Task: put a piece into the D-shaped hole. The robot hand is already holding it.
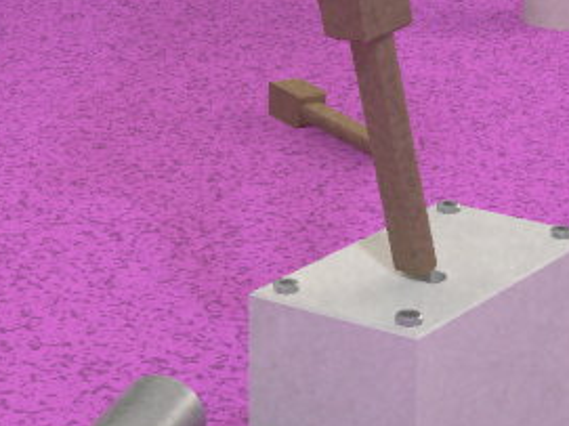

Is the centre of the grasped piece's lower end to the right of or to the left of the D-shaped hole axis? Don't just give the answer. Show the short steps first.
Tip at (415, 269), D-shaped hole at (424, 276)
Gap along the axis ≈ 2.1 mm
Pushed straight in, it lands at (415, 278)
Its miss has a component of 8.5 px to the left
Scale that way ≈ 4.74 px/mm
Offset = 8.5 / 4.74 = 1.8 mm
So: Left
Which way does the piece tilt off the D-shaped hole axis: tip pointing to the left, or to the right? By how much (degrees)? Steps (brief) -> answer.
Tip at (415, 269)
50 mm back along its center line: (372, 46)
If it were straight, that would be at (420, 37)
The difference has a component of 47.9 px to the left
At about 4.91 px/mm, that's 47.9 / 4.91 = 9.8 mm
Its top leans asin(9.8 / 50) = 11° that way, so its tip points to the right
So: Right, 11 degrees
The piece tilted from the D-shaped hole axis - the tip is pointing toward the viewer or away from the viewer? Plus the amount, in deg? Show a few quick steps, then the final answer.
If it were straight, the piece would be seen about 70° from end-on
It's seen about 66° from end-on
Its top leans 70 - 66 = 4° toward the viewer, so its tip points away from the viewer
So: Away, 4 degrees
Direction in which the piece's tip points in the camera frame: [0.18, 0.94, 0.29]
